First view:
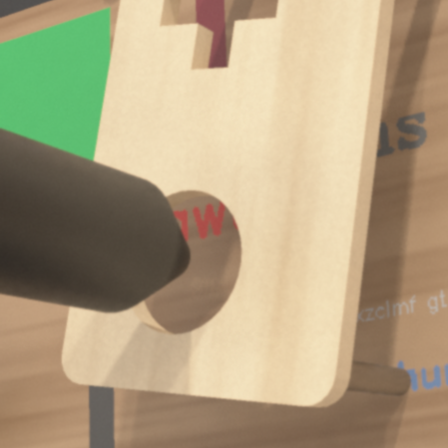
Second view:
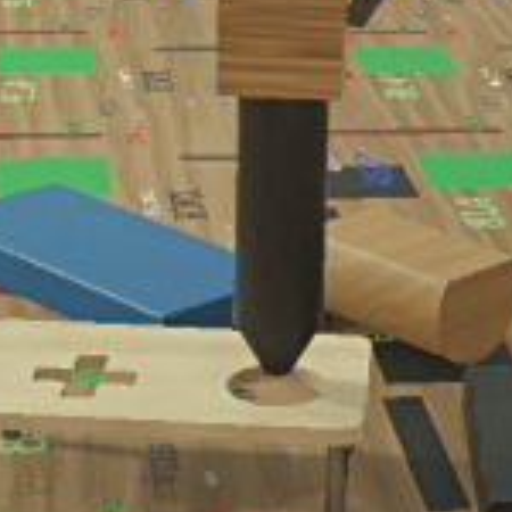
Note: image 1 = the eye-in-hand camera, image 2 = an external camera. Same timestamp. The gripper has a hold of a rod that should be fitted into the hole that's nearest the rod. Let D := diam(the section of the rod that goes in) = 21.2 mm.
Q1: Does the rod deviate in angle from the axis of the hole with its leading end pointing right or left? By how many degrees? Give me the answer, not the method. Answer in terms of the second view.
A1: 0°
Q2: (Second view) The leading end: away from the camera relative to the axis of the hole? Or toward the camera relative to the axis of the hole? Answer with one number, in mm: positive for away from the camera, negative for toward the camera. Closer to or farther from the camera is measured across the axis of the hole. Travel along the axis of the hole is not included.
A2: 1
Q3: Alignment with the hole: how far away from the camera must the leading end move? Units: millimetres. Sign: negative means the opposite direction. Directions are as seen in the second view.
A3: -1
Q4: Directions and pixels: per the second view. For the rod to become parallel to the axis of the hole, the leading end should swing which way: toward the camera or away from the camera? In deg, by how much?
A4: 0°
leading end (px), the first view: (173, 258)
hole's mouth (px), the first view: (180, 261)
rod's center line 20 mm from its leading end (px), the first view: (82, 234)
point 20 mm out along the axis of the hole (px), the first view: (91, 238)
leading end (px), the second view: (277, 370)
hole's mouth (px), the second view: (276, 385)
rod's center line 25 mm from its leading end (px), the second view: (279, 272)
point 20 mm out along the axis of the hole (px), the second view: (278, 307)
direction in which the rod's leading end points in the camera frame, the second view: [-0.05, 0.96, 0.27]
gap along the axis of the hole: 3 mm
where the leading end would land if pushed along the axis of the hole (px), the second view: (277, 383)
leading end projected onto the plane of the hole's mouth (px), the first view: (186, 261)
